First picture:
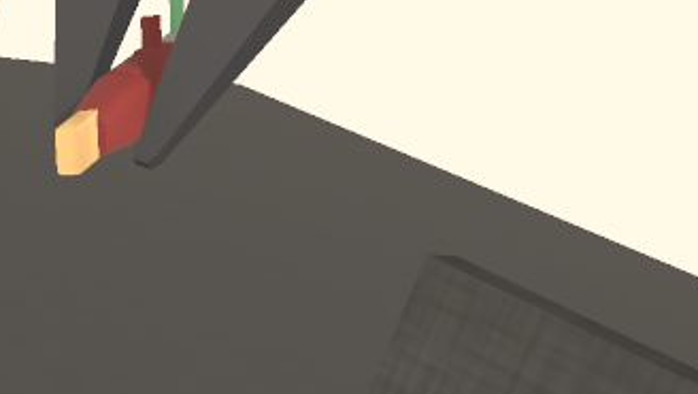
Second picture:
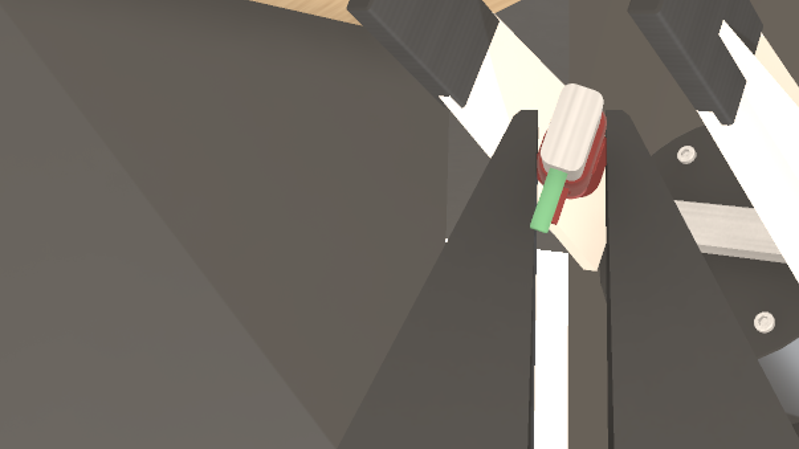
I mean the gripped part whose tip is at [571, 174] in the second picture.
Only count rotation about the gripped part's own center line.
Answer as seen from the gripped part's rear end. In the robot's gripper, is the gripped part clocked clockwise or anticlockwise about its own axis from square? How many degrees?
18.7° clockwise
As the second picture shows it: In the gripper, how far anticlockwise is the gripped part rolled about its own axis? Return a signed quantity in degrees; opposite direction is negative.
-18.7
